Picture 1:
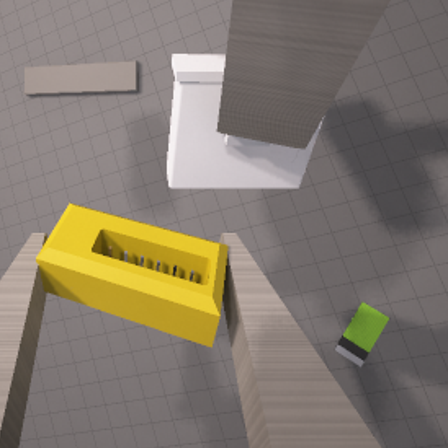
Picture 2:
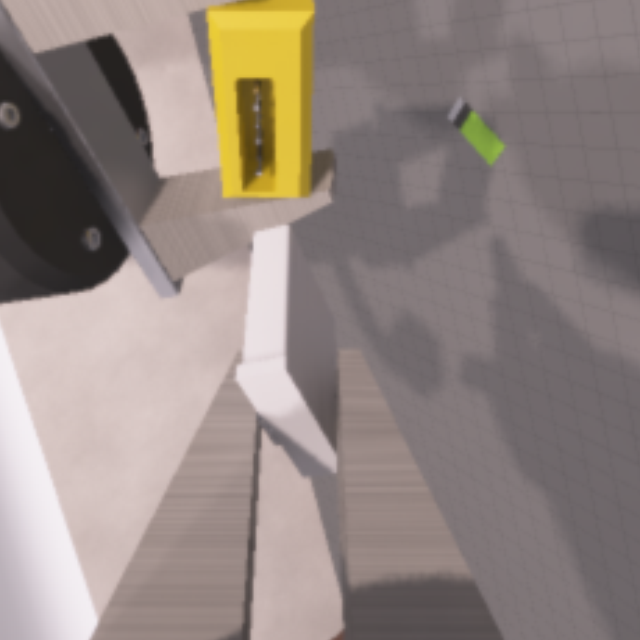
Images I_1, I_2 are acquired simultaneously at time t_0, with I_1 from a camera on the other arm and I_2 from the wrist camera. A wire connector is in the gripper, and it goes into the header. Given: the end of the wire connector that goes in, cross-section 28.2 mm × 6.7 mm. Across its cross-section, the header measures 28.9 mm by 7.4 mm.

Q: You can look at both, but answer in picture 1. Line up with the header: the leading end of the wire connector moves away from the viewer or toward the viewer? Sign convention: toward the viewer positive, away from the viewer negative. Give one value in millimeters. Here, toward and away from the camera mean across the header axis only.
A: 7.2

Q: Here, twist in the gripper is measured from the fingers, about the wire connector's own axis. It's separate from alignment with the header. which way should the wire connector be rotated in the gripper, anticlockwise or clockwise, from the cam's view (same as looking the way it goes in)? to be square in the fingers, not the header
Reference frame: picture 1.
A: clockwise

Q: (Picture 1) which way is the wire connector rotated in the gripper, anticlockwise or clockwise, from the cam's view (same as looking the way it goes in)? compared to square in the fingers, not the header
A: anticlockwise

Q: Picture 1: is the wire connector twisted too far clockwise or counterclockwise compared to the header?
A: counterclockwise

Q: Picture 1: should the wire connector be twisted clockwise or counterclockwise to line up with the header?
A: clockwise
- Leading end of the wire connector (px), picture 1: [231, 178]
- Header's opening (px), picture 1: [150, 255]
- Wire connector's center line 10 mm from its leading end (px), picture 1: [238, 142]
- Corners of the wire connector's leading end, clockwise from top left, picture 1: [166, 167], [288, 168], [299, 189], [169, 189]
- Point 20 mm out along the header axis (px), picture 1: [155, 197]
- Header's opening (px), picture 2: [257, 138]
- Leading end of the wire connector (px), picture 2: [296, 278]
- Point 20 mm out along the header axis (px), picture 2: [250, 208]
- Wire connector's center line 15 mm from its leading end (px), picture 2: [296, 350]
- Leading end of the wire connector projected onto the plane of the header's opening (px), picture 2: [297, 194]
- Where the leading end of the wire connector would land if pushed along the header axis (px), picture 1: [216, 244]

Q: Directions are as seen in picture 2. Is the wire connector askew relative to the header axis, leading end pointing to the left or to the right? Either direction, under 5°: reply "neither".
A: neither
